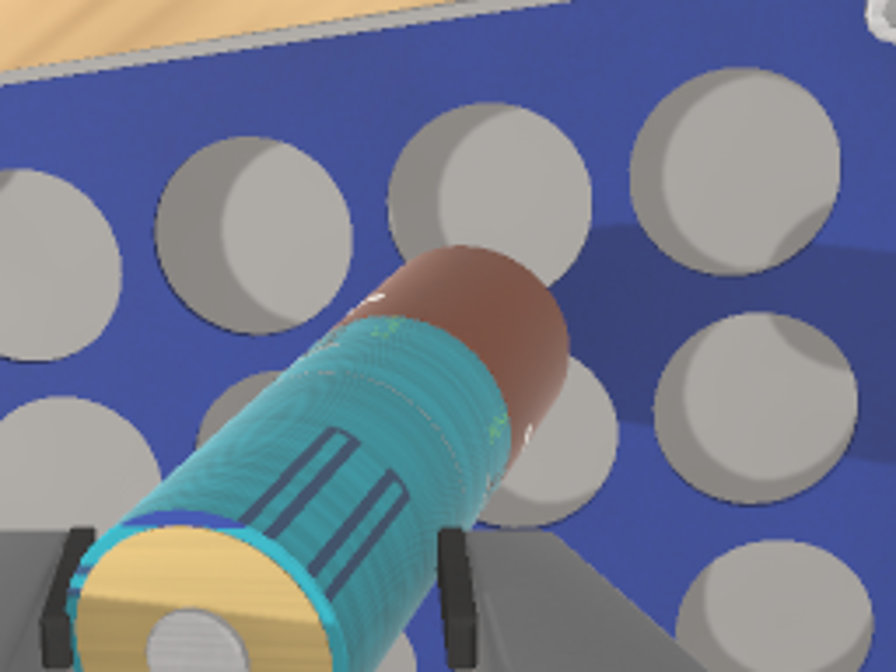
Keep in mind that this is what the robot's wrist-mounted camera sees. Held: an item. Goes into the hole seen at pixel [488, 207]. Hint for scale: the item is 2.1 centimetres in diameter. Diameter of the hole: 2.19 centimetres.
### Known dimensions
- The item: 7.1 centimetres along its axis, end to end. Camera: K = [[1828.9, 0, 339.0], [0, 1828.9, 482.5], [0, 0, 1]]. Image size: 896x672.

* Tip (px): (468, 345)
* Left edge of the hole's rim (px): (386, 205)
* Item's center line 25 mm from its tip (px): (396, 429)
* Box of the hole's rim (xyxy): [386, 102, 592, 308]
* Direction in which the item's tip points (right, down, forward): [0.32, -0.37, 0.87]
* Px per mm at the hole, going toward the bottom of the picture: 9.4
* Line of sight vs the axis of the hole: 9.5°
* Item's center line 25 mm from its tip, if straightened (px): (455, 411)
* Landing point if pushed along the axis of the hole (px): (474, 316)

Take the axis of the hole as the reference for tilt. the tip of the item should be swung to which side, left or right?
left

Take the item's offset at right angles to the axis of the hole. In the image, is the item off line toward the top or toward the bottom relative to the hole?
Toward the bottom

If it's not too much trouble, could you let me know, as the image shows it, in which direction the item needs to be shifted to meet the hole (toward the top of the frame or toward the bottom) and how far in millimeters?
Toward the top of the frame, 12 mm

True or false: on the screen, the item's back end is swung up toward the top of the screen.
False

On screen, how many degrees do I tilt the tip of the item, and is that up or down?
4.6°, down
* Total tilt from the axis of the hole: 13.2°
